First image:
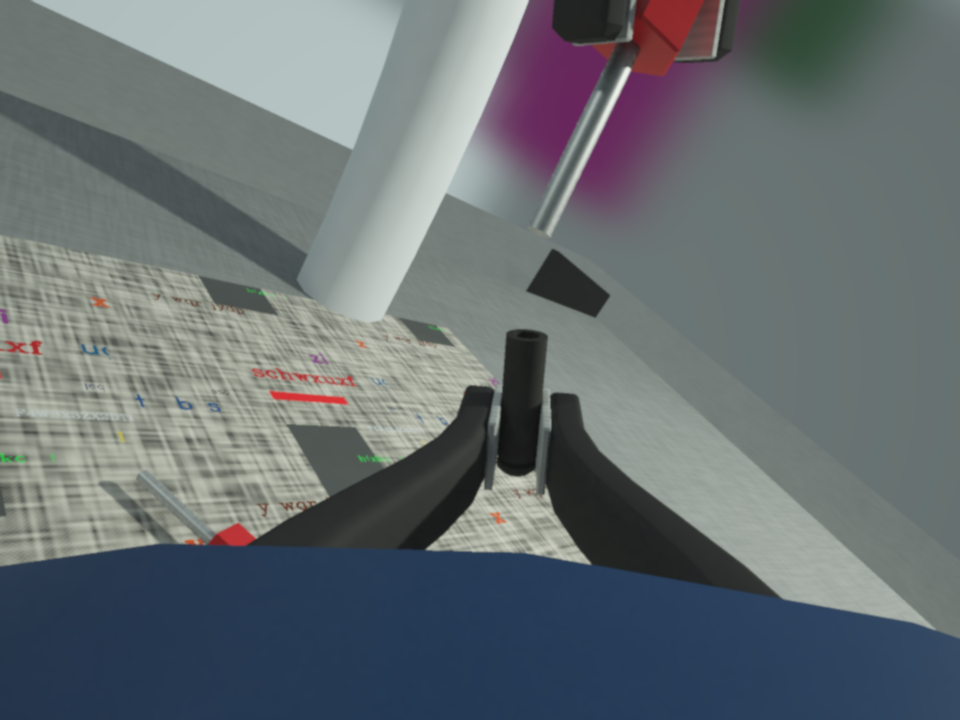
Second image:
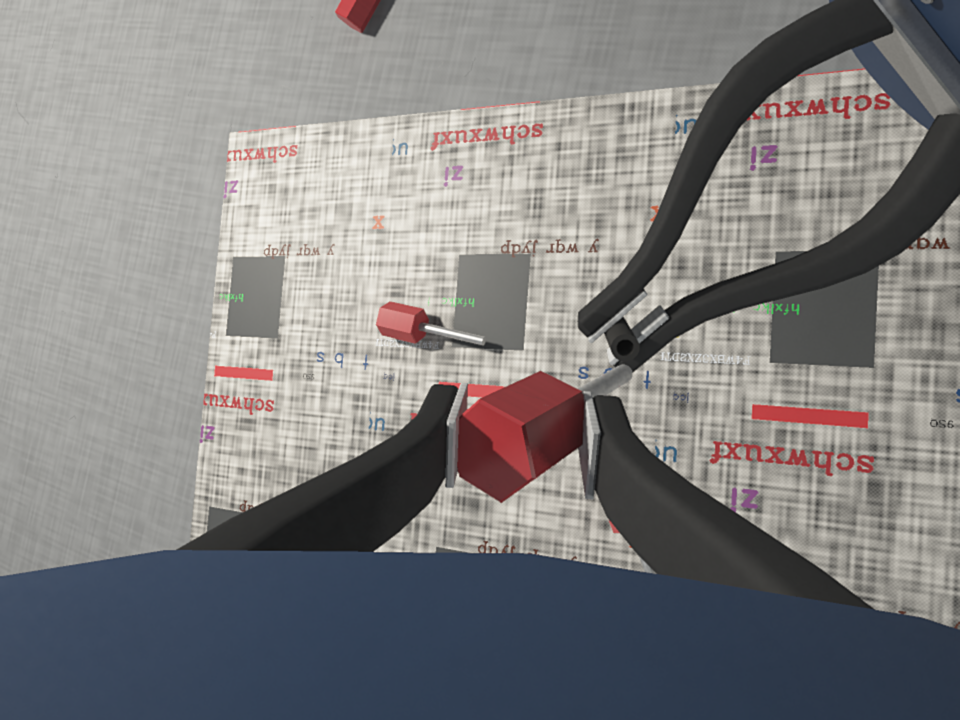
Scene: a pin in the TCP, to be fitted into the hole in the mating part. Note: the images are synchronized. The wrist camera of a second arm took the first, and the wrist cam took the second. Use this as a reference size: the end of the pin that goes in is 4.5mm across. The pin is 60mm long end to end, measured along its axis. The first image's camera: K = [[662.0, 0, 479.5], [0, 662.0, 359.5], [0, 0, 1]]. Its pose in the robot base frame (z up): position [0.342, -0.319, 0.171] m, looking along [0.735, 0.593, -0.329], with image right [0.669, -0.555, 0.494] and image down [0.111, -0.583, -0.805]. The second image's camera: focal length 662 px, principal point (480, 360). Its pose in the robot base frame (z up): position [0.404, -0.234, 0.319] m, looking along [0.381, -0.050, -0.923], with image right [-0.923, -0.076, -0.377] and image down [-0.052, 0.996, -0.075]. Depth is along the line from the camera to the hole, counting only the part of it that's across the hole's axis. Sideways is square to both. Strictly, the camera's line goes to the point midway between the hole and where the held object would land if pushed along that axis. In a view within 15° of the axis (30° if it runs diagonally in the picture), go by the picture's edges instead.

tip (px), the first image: (538, 232)
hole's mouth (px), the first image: (527, 334)
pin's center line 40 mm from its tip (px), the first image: (635, 32)
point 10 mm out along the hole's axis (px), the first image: (531, 281)
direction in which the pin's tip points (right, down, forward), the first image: [-0.44, 0.90, -0.02]
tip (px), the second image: (623, 373)
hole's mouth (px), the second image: (625, 347)
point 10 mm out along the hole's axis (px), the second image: (630, 357)
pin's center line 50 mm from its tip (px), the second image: (518, 435)
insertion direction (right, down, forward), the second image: [0.08, -0.28, 0.96]
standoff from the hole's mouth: 18.2 mm
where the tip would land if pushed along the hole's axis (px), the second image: (615, 353)
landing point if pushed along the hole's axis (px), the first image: (530, 330)

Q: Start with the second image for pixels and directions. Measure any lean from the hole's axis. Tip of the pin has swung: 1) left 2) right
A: 2

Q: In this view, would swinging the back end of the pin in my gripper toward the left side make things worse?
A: Yes

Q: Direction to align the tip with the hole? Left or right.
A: right

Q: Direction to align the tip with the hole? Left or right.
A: right

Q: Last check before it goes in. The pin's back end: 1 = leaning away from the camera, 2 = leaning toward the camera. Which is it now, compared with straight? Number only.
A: 2

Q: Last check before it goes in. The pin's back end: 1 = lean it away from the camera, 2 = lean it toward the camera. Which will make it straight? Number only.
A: 1

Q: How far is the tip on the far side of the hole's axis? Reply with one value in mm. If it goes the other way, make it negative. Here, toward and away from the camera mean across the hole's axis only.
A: +0.4

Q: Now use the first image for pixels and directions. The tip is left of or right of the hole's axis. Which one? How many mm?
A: right, 0.5 mm
